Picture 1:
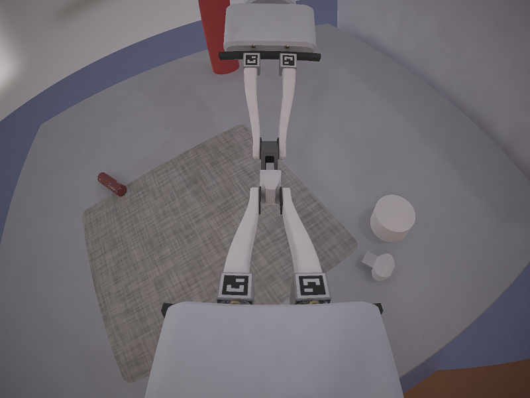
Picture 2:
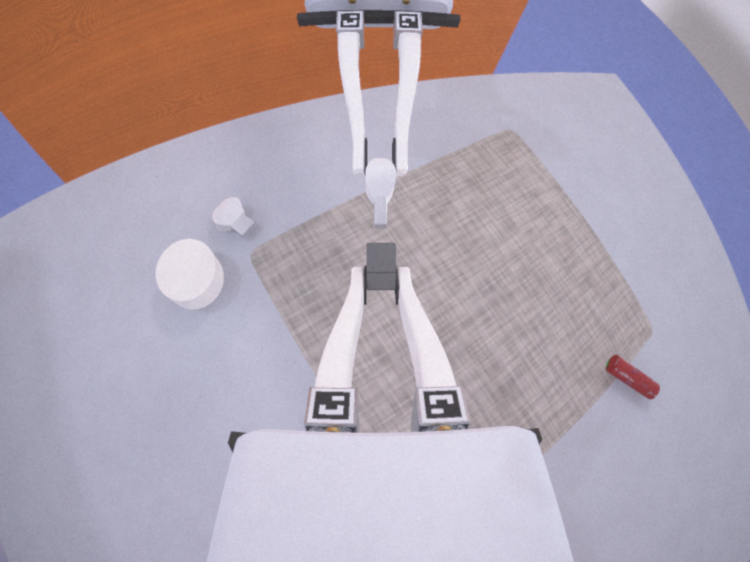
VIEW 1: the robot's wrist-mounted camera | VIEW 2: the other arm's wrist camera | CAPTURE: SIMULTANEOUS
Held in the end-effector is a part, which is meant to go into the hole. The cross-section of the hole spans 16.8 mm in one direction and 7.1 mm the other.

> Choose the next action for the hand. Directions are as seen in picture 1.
It's lined up and straight, so slide it straight in.

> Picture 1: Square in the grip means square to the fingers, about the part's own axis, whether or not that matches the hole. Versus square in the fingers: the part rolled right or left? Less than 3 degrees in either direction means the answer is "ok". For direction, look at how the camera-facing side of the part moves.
ok
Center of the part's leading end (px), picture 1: (269, 170)
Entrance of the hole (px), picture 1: (269, 164)
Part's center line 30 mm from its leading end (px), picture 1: (270, 190)
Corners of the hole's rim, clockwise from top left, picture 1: (265, 156), (273, 156), (273, 172), (265, 172)
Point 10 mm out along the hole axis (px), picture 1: (269, 170)
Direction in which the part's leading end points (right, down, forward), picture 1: [0.01, -0.60, 0.80]
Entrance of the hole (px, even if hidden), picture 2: (380, 245)
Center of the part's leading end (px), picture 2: (380, 226)
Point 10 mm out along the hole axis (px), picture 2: (380, 227)
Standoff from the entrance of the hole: 10.6 mm
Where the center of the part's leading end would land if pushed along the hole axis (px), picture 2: (380, 245)
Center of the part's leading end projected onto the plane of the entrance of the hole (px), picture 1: (269, 164)

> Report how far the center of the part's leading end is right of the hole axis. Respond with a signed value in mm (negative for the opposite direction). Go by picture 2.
-0.1
